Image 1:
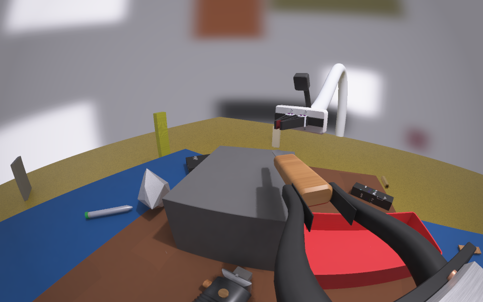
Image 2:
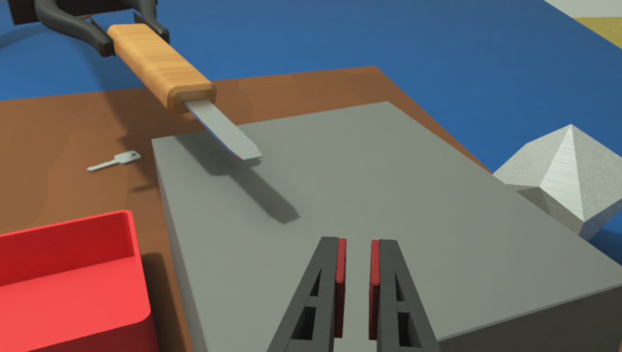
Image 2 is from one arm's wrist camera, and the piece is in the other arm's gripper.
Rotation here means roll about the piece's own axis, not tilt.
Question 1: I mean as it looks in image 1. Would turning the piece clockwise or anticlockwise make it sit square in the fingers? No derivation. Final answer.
clockwise
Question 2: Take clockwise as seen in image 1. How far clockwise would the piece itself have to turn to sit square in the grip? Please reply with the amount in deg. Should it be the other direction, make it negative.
+7
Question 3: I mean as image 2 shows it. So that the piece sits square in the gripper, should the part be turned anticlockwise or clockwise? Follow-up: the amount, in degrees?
anticlockwise, 7 deg
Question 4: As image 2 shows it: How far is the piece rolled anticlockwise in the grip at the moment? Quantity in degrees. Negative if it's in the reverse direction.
-7
